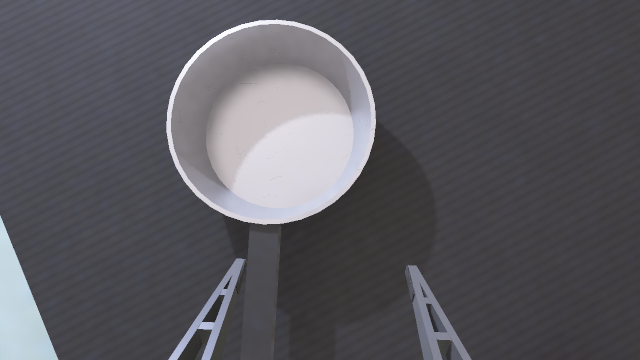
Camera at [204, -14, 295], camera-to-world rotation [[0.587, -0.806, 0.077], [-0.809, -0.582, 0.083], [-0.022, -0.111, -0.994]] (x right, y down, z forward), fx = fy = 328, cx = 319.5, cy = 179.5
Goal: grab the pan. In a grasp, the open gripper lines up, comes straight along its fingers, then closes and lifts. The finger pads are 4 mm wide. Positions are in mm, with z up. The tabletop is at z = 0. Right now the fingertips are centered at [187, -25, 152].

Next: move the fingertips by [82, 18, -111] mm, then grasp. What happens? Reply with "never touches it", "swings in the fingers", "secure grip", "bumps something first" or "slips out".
swings in the fingers

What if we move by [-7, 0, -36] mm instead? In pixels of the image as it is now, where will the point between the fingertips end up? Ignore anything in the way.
[318, 265]

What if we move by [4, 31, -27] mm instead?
[280, 215]

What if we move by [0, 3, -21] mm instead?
[320, 255]

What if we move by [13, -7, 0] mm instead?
[356, 250]

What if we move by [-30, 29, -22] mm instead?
[241, 274]

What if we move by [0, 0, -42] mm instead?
[326, 254]

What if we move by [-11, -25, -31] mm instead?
[352, 302]

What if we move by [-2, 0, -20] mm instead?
[323, 262]
